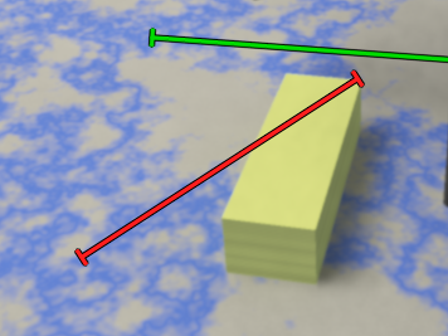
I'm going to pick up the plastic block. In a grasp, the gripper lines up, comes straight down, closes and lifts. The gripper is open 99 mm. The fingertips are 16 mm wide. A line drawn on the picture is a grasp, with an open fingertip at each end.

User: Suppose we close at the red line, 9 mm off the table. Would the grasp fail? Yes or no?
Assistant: Yes
